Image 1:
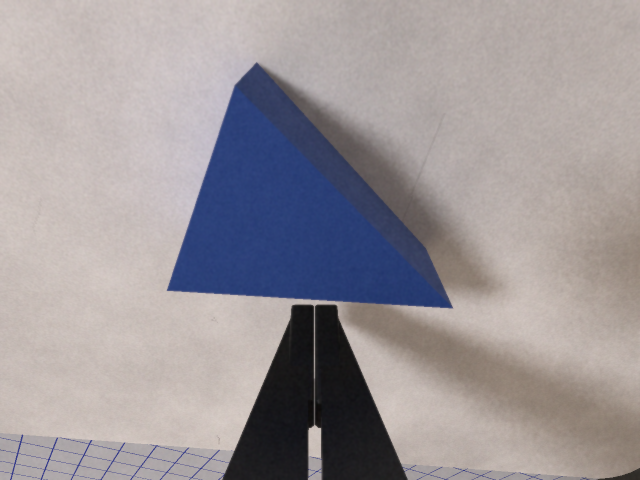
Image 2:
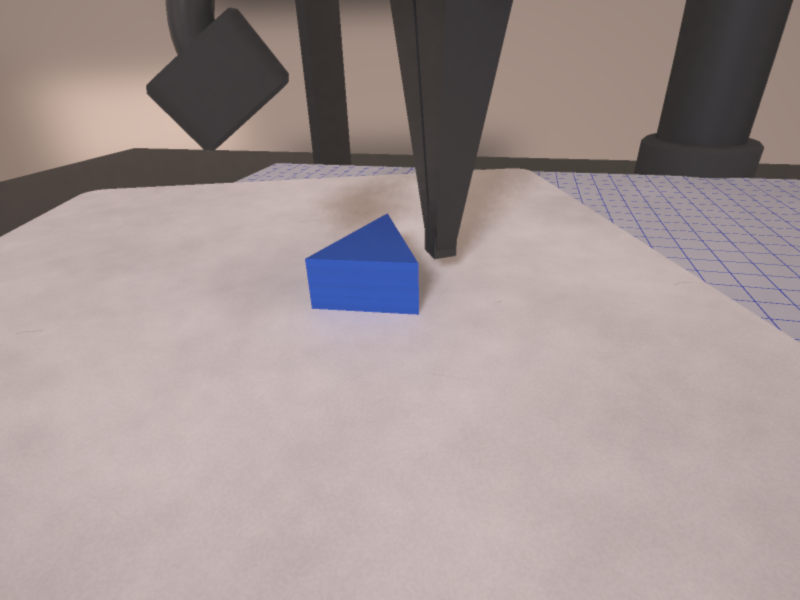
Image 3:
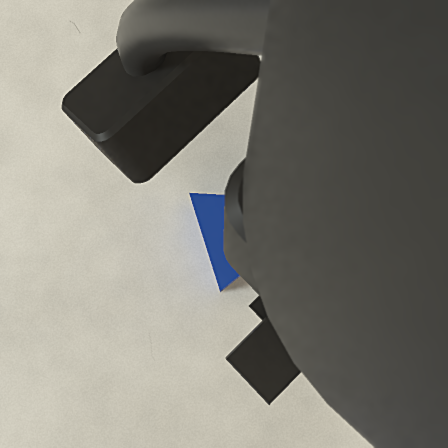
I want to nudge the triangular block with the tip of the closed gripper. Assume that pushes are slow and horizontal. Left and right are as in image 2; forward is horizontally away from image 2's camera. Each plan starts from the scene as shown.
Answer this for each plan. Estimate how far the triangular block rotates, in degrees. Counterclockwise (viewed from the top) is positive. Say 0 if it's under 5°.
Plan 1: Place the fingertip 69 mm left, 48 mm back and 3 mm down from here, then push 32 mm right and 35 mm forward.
-25
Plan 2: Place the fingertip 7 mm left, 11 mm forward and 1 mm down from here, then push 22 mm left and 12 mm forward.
16
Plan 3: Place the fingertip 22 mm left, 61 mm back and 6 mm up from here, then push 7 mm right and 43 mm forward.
38
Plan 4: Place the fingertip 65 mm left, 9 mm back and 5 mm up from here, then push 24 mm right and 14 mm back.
30
